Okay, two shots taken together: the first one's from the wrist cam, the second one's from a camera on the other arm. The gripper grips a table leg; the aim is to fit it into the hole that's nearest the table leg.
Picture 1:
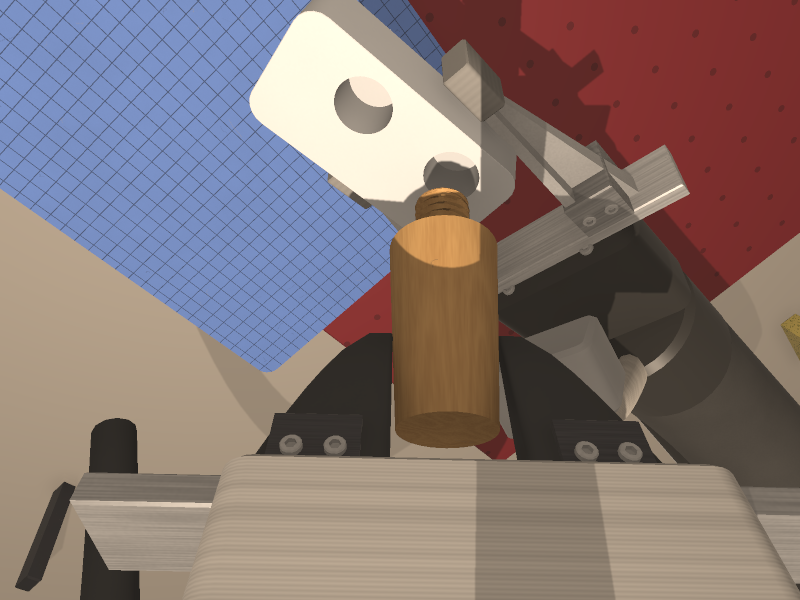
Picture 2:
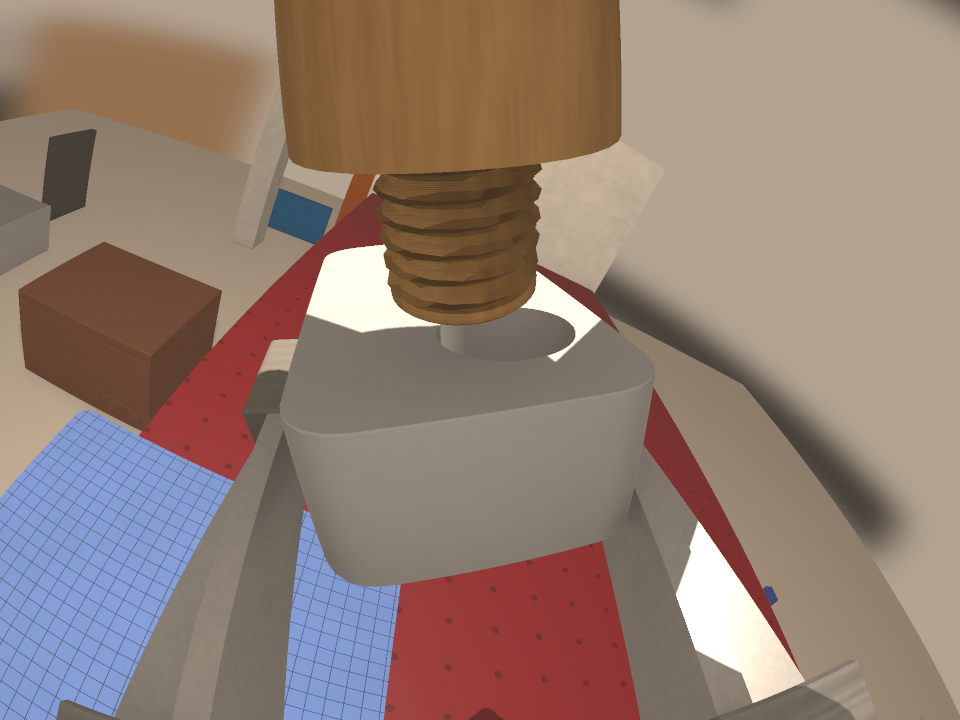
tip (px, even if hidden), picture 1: (442, 205)
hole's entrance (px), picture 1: (451, 177)
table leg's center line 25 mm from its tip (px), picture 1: (443, 274)
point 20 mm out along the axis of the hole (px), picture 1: (442, 217)
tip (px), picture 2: (463, 285)
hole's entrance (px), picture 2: (505, 330)
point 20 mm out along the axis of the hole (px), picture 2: (503, 157)
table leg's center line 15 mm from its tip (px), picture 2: (455, 147)
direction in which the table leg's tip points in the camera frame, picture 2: [0.04, 0.76, 0.65]
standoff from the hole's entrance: 6.7 mm
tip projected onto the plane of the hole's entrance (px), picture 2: (466, 342)
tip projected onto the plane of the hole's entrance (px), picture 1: (444, 192)

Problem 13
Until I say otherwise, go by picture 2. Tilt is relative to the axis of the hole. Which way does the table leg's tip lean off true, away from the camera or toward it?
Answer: Away

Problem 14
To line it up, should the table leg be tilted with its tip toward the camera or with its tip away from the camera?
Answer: Tilt it 14° with its tip toward the camera.

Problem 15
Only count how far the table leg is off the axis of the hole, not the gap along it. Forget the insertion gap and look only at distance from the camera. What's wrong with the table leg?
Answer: Too close to the camera.

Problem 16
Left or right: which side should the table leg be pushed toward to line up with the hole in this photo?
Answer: right
